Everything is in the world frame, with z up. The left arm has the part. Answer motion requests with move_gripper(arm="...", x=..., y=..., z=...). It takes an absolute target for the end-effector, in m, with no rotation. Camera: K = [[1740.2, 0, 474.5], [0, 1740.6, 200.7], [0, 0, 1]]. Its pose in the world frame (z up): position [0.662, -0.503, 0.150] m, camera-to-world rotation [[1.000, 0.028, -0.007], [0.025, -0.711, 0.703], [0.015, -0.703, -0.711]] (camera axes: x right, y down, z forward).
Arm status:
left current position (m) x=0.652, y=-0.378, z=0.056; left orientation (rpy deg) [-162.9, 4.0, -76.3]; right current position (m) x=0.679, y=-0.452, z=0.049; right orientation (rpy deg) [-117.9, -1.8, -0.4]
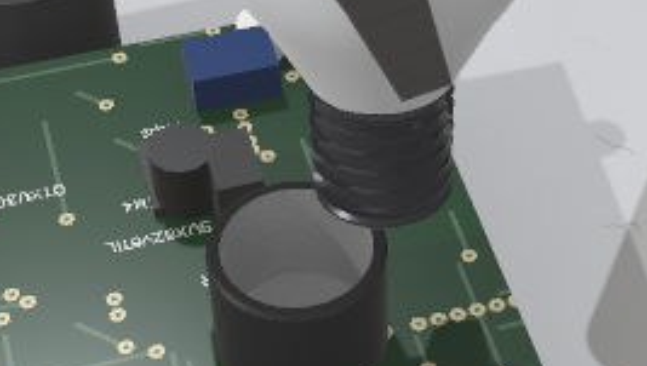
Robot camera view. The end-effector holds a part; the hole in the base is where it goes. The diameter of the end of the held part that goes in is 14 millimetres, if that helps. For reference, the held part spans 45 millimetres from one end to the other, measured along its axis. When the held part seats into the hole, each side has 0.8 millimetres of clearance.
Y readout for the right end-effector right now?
-0.452 m
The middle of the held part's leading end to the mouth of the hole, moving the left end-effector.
move_gripper(arm="left", x=0.643, y=-0.380, z=0.049)
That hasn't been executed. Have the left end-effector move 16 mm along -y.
move_gripper(arm="left", x=0.652, y=-0.394, z=0.056)
